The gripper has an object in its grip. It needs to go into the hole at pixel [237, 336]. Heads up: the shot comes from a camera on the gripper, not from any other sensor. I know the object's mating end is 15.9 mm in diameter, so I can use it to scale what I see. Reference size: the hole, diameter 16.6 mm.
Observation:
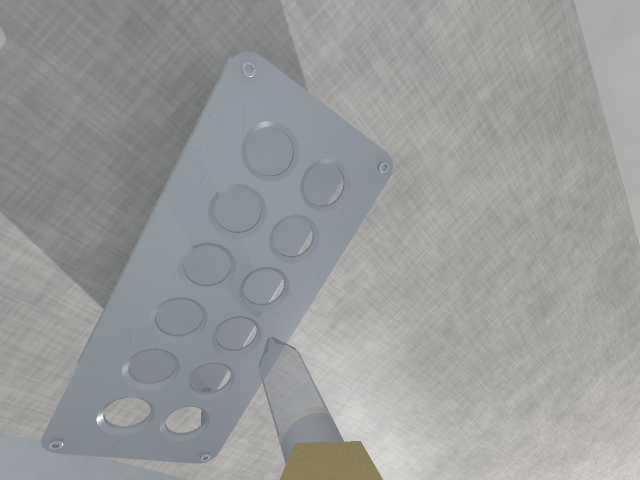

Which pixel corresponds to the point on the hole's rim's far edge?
(240, 352)

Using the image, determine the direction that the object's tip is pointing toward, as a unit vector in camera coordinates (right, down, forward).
[-0.37, -0.29, 0.88]

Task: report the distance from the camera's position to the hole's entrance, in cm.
13.6 cm

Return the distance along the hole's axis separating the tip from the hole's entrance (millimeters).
6.0

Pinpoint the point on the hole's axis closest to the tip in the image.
(238, 346)

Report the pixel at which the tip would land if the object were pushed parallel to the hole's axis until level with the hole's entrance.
(268, 332)

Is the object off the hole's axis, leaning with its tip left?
yes

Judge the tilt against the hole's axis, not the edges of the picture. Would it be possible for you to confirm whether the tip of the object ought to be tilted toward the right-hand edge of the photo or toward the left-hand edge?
It ought to be tilted toward the right-hand edge.

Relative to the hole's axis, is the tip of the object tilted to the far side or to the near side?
far side

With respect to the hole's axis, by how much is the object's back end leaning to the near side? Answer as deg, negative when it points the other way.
+3

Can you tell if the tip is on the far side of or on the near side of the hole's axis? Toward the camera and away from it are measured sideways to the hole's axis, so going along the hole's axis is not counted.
far side

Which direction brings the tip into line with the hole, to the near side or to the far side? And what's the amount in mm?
1.9 mm to the near side
